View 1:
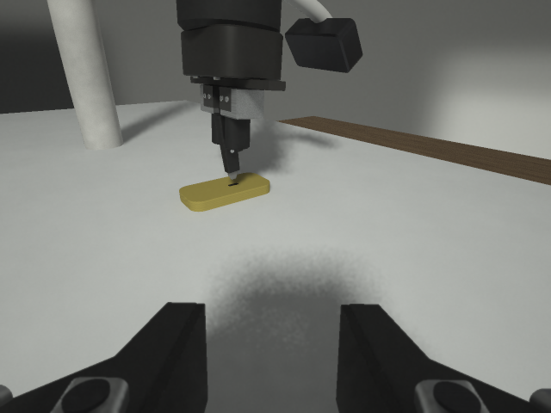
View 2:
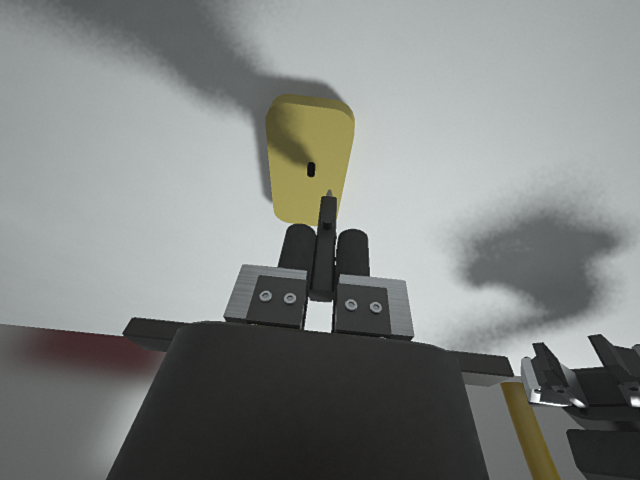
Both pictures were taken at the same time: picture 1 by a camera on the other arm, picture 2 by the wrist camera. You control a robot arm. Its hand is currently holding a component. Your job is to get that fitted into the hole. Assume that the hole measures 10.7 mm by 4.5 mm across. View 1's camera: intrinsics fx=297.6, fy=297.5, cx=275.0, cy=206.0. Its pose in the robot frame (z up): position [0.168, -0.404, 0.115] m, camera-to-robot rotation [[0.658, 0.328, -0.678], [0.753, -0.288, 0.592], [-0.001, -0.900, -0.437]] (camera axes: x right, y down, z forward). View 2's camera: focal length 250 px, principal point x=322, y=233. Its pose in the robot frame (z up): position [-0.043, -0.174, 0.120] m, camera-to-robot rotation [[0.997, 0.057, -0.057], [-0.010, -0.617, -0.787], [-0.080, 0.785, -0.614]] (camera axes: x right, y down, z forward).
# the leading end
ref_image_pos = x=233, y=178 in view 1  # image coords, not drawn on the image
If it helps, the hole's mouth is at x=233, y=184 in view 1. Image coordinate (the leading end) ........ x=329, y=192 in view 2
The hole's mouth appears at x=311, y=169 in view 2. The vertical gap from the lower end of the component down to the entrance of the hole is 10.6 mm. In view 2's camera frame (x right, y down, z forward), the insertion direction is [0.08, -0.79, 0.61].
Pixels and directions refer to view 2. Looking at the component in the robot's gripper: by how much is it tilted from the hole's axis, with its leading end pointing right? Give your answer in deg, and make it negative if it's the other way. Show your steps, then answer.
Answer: Leading end at x=329, y=192
50 mm back along its center line: x=322, y=279
If it were straight, that would be at x=321, y=274
The difference has a component of 1.8 px right
At about 2.36 px/mm, that's 1.8 / 2.36 = 0.8 mm
Its back end leans asin(0.8 / 50) = 1° that way, so its leading end points left
=> -1
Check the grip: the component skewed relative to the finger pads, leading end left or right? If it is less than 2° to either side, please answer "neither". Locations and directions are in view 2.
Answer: neither
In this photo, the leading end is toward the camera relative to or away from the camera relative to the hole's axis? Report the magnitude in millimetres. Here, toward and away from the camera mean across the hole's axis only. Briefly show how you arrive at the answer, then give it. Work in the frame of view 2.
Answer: View 2: leading end at x=329, y=192, hole at x=311, y=169
View 1: leading end at x=233, y=178, hole at x=233, y=184
Let g be the gap along the axis, d the offset away from view 2's camera, and s the offset to the right in view 2
s ≈ 11.5 mm
In view 2 it looks 9.7 mm out along the axis: 0.62 g + 0.78 d - 0.05 s = 9.7
In view 1 it looks 5.3 mm out along the axis: 0.93 g - 0.16 d - 0.33 s = 5.3
Solving: g = 10.6 mm, d = 4.7 mm
=> Away, 4.7 mm
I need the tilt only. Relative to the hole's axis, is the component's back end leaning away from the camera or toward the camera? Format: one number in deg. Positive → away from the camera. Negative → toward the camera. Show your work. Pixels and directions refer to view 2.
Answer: If it were straight, the component would be seen about 43° from end-on
It's seen about 48° from end-on
Its back end leans 48 - 43 = 5° away from the camera, so its leading end points toward the camera
=> 5
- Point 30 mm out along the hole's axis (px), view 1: x=231, y=154
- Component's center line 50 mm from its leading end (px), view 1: x=225, y=123
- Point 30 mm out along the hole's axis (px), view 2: x=304, y=209
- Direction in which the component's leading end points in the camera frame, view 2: [0.07, -0.84, 0.54]
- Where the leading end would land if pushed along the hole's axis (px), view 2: x=330, y=179
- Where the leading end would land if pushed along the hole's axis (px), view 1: x=234, y=189
